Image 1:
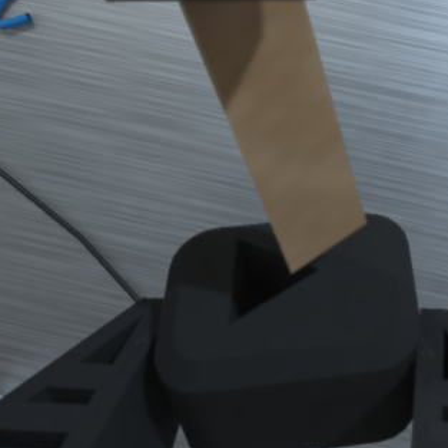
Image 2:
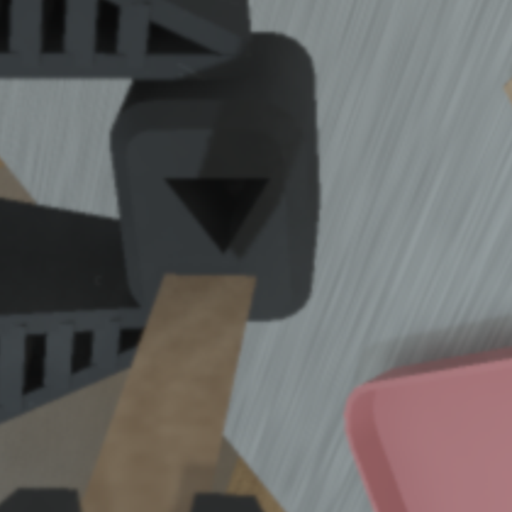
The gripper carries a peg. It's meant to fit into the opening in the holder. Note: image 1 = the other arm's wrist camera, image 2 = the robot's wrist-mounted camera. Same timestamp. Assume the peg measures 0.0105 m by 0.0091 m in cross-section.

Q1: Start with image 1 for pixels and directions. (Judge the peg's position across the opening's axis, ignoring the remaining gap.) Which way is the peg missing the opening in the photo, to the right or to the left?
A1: It's missing it to the right.

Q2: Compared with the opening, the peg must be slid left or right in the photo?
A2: Left

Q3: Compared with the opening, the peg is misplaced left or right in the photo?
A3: Right

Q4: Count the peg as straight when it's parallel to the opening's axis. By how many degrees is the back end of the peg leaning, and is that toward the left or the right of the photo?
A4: 8°, toward the left.

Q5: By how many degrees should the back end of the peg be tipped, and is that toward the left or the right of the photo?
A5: 8°, toward the right.

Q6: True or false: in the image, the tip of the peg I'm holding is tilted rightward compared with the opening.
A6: True
